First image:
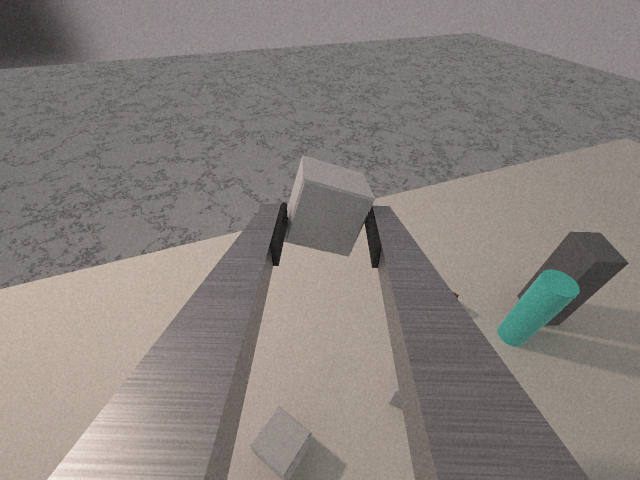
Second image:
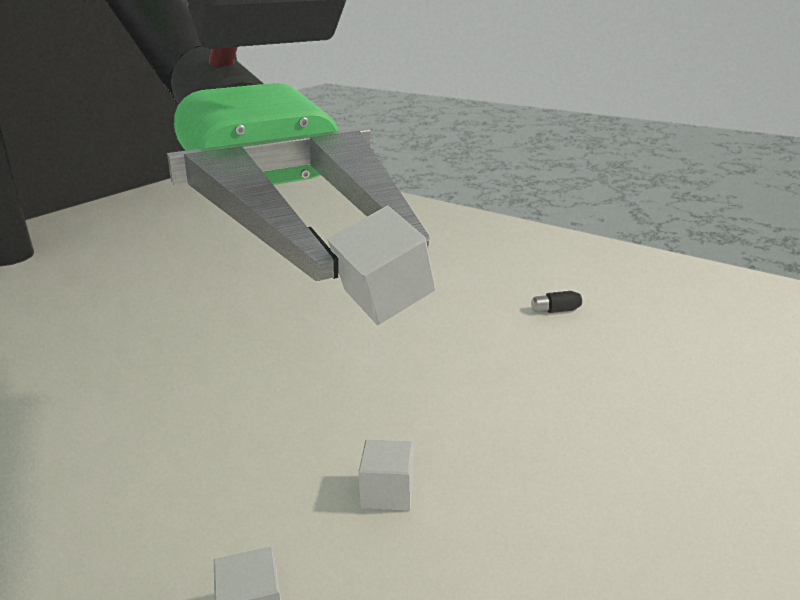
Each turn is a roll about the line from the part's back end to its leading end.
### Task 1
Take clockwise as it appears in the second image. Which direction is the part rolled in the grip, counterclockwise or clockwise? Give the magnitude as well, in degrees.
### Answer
counterclockwise, 18°
